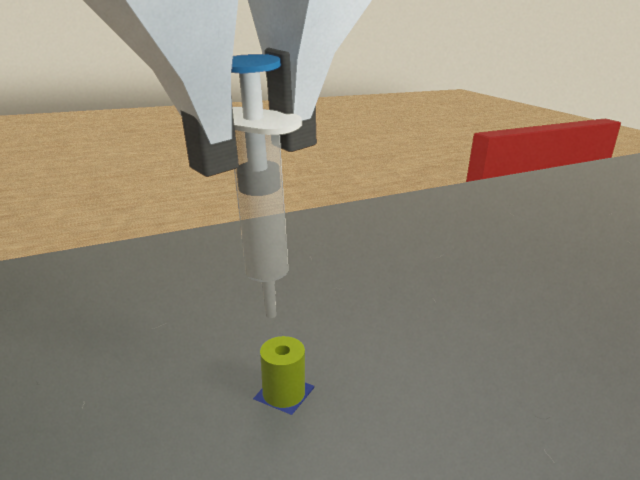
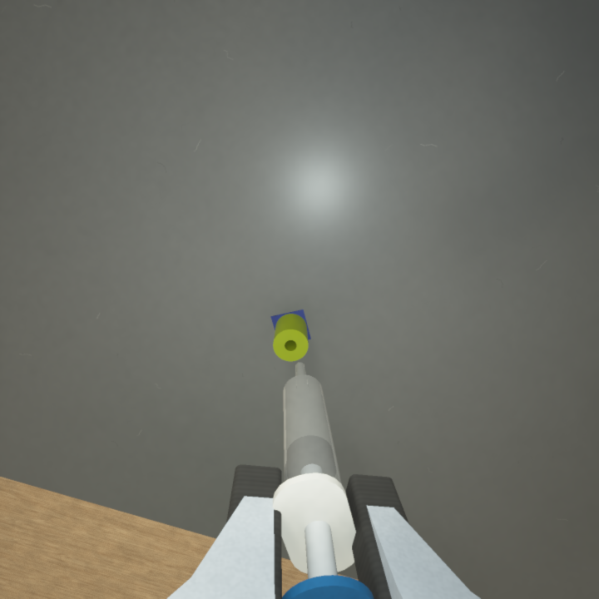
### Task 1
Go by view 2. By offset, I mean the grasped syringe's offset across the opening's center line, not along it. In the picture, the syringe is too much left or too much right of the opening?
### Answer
Too much right
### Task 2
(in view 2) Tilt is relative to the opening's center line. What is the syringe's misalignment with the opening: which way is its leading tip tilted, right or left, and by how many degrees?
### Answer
Left, 2.4 degrees
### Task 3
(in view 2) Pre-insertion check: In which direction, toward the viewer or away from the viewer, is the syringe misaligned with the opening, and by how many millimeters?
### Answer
Away from the viewer, 0.7 mm
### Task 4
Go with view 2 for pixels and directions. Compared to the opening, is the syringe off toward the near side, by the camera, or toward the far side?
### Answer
Toward the far side, 0.7 mm.
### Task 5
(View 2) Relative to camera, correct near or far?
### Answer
Near
